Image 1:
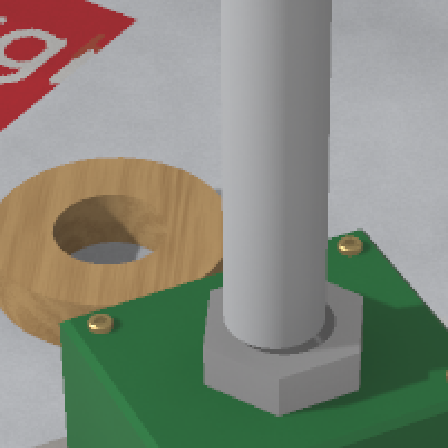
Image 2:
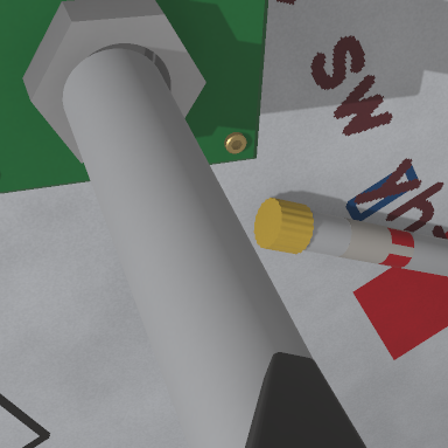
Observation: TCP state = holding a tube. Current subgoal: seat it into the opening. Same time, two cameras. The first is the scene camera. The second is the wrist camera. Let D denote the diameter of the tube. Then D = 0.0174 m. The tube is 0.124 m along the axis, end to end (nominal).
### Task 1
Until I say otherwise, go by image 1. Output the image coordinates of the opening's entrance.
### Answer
(283, 321)

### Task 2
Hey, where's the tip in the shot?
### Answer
(274, 314)

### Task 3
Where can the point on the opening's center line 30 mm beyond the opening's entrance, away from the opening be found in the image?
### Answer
(283, 177)

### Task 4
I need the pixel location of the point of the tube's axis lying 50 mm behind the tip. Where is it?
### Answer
(275, 74)

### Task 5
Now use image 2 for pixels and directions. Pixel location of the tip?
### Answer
(114, 95)

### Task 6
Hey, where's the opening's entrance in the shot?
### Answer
(121, 91)

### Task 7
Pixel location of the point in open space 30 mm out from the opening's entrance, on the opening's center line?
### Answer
(170, 187)

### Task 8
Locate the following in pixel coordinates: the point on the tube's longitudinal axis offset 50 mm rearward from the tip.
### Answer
(201, 288)

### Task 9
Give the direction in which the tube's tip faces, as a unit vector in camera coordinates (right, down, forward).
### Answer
[-0.35, -0.64, 0.68]

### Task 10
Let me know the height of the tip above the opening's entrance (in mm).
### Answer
1.8 mm

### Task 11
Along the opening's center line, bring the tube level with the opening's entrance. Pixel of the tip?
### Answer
(111, 90)

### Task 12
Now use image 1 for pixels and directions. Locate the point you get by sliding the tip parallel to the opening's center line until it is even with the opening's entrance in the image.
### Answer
(274, 323)

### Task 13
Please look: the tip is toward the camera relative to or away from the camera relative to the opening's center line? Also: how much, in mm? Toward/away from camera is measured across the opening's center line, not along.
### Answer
Toward, 0.4 mm

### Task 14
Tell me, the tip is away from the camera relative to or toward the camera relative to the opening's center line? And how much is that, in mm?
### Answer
Toward, 0.4 mm

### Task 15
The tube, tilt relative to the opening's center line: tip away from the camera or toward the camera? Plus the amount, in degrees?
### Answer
Away, 2°

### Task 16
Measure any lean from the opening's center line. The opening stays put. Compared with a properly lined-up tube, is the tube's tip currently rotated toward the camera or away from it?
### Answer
The tip is rotated 2° away from the camera.

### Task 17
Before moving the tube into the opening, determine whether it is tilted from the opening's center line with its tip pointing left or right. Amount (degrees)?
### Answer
0°

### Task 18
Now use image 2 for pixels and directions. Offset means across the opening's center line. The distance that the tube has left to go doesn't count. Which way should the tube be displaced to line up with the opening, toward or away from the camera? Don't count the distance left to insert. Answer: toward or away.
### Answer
away
